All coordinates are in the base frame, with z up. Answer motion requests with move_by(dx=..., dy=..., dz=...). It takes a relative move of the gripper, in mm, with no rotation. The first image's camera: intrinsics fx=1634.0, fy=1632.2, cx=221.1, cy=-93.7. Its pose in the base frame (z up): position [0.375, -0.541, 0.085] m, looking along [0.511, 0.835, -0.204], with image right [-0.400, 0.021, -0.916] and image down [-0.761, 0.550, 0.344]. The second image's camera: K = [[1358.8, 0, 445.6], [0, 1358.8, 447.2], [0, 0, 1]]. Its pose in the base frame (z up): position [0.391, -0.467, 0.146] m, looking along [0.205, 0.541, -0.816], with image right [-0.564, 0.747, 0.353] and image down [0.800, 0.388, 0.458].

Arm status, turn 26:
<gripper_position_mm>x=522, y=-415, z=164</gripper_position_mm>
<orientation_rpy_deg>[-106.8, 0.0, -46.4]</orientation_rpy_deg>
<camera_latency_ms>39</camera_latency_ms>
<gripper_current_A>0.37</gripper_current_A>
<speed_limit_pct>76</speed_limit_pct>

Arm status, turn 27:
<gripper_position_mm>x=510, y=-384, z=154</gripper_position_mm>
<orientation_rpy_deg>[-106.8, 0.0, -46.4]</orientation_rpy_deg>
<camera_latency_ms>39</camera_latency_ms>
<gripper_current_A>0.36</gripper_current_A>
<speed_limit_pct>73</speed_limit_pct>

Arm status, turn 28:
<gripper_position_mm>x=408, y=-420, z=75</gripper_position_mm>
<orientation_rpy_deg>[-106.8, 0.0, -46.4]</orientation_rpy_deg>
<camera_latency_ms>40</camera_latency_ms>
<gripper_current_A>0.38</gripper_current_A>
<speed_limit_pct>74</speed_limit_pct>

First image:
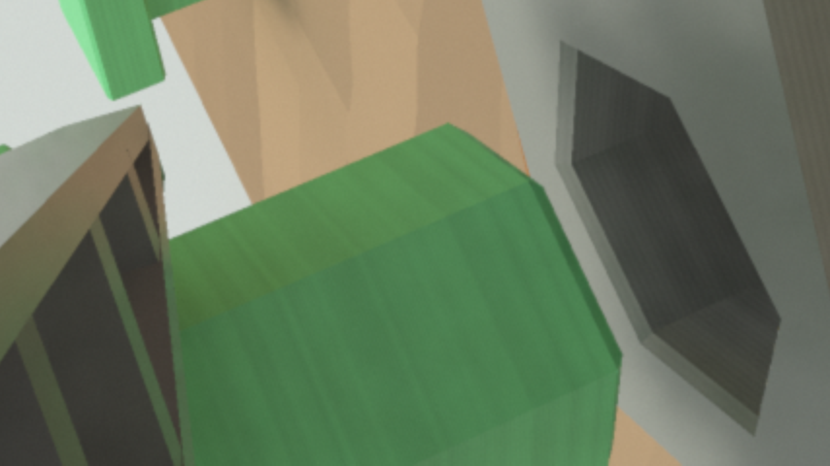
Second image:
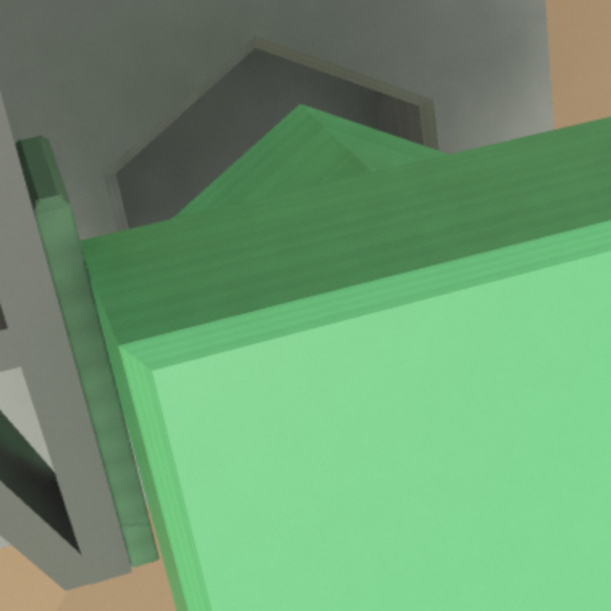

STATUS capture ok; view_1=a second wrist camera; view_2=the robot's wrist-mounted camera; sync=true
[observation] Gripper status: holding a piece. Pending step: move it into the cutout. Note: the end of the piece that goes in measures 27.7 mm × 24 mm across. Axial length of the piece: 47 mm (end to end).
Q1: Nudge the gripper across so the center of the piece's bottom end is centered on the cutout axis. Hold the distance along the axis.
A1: move_by(dx=0, dy=0, dz=0)
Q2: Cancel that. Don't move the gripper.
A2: move_by(dx=0, dy=0, dz=0)
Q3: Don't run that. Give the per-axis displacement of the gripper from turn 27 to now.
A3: x=-102, y=-36, z=-79
